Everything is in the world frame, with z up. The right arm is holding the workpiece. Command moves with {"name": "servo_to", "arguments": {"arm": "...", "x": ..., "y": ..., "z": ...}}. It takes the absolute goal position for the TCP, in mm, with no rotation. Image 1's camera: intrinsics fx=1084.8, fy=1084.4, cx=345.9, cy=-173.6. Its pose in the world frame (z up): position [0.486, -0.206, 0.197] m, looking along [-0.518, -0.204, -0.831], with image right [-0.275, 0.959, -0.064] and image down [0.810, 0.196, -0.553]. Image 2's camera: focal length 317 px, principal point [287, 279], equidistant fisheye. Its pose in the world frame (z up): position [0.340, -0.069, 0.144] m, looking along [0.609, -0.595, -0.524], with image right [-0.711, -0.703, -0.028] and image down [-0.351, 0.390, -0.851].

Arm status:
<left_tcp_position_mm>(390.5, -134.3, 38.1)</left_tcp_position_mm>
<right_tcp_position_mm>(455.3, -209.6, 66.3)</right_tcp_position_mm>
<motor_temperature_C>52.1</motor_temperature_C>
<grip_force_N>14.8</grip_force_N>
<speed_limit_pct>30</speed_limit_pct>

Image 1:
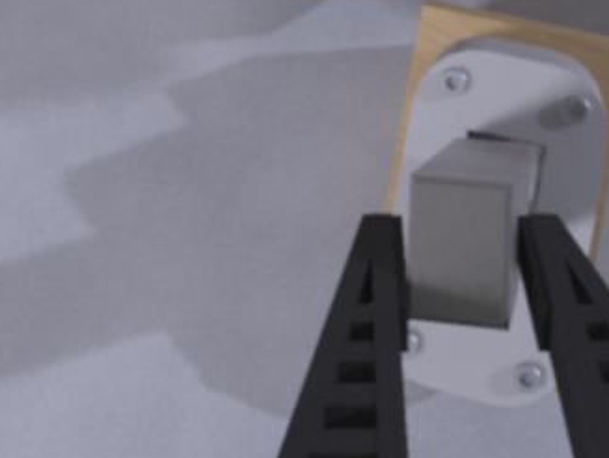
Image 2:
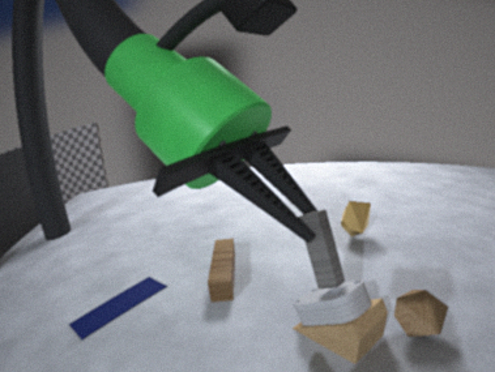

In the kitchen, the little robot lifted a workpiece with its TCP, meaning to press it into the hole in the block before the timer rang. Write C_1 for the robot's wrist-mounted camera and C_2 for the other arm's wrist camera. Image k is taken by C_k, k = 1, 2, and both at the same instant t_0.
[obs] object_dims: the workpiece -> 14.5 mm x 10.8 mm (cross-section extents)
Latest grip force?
14.8 N

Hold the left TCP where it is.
{"name": "servo_to", "arguments": {"arm": "left", "x": 390.5, "y": -134.3, "z": 38.1}}

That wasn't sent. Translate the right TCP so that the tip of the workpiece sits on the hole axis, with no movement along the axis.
{"name": "servo_to", "arguments": {"arm": "right", "x": 455.8, "y": -209.1, "z": 66.0}}
